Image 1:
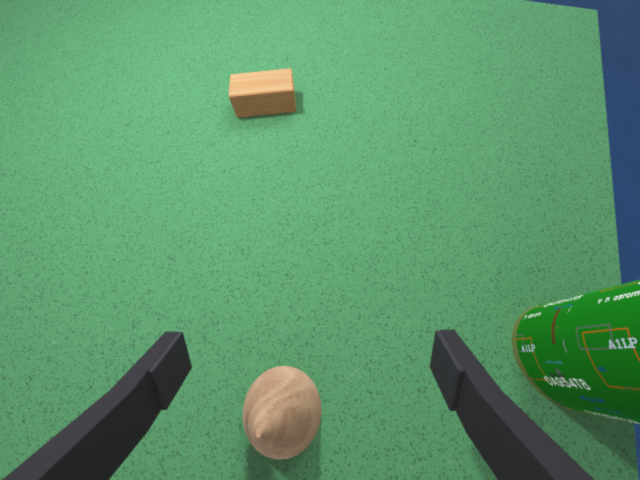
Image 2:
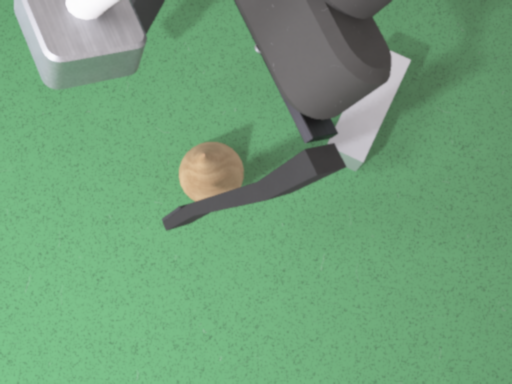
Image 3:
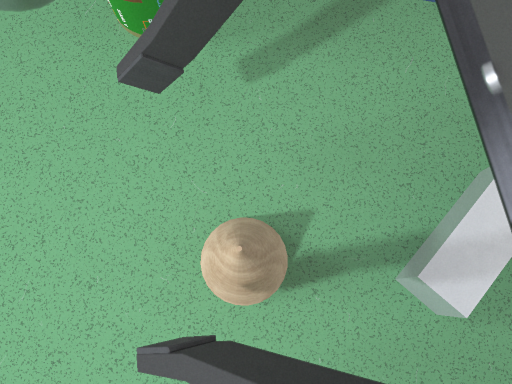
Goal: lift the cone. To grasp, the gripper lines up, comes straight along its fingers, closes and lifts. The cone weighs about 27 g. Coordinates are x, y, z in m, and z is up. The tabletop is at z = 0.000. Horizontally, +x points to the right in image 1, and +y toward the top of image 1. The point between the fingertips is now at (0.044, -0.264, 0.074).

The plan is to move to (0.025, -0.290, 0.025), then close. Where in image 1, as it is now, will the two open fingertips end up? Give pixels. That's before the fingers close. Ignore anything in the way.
(188, 399) and (375, 400)

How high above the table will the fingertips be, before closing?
0.025 m

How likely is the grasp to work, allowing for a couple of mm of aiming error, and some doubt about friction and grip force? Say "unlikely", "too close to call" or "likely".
likely
